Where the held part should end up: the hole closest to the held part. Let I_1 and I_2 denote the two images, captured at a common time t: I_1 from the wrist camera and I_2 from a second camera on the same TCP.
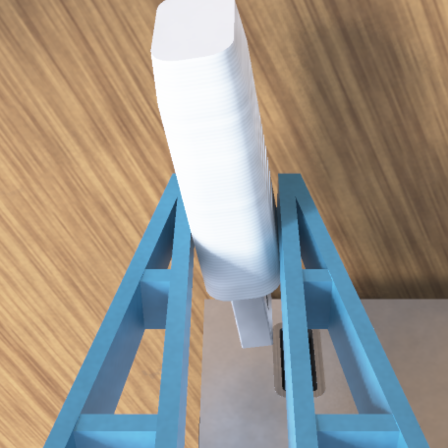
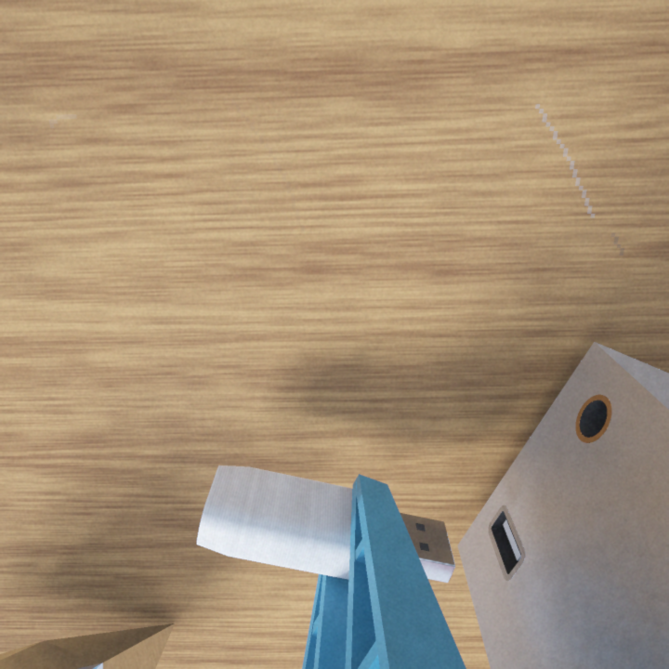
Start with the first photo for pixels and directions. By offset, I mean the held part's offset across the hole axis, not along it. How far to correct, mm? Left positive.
-6.3 mm
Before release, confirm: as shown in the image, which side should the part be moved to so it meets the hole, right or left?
Right
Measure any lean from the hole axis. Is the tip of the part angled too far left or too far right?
Too far right
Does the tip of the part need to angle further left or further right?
Further left
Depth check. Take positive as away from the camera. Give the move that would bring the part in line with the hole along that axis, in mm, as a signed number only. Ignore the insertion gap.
+1.0
